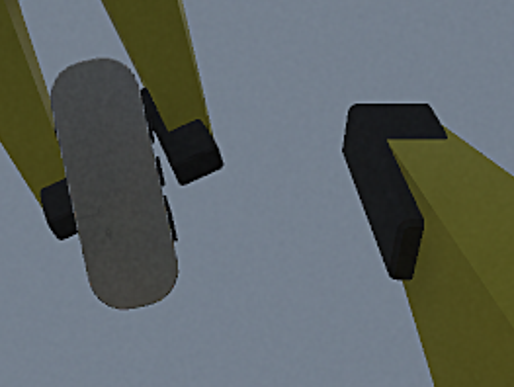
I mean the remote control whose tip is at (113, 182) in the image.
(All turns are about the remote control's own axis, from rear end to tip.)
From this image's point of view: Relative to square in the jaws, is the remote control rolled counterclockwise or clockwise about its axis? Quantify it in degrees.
Clockwise, 11.8°
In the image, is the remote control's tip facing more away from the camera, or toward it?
Toward
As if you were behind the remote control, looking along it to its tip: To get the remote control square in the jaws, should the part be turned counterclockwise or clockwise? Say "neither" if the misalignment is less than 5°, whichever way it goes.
Clockwise
